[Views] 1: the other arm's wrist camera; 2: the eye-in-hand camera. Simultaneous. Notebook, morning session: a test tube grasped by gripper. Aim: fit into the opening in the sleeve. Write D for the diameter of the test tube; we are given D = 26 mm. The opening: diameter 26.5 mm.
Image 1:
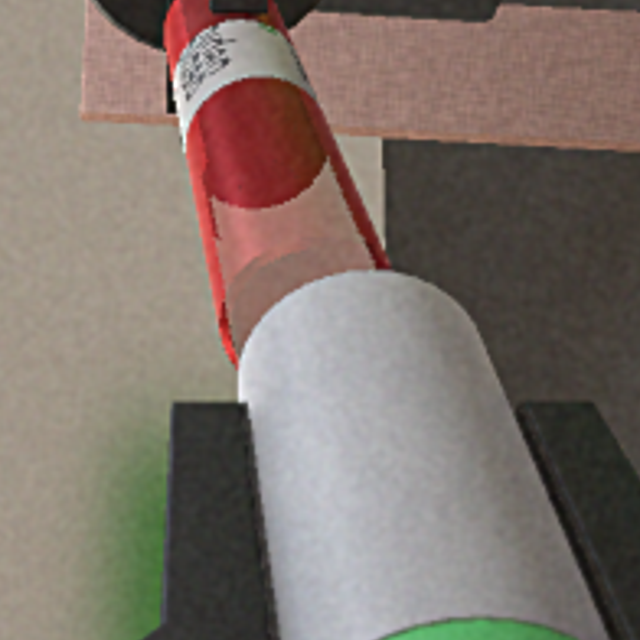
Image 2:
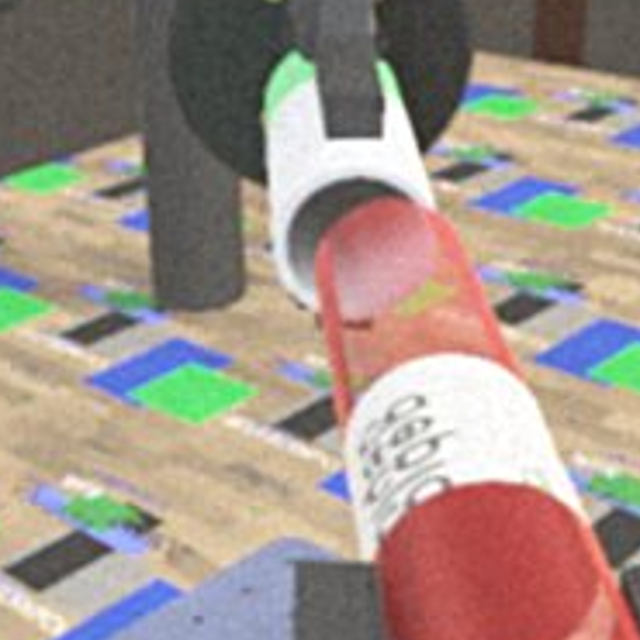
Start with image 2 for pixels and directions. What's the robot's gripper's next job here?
Shift the test tube 4.7 mm to the left and 2.4 mm further from the camera. Then push it straight in.
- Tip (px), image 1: (313, 323)
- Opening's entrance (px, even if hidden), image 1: (361, 378)
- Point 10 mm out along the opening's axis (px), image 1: (350, 335)
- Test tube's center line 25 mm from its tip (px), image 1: (288, 242)
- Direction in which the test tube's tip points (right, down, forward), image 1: [0.04, 0.42, -0.91]
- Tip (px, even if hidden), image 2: (389, 269)
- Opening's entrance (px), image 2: (356, 243)
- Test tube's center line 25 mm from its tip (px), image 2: (407, 327)
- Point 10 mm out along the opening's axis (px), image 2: (360, 265)
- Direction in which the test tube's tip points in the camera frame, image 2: [0.00, -0.41, 0.91]
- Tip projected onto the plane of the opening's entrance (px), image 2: (379, 226)
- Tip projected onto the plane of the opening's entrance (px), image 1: (332, 404)
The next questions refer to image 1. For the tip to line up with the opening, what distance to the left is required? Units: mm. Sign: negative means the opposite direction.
-4.3
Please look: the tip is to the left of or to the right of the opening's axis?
Left
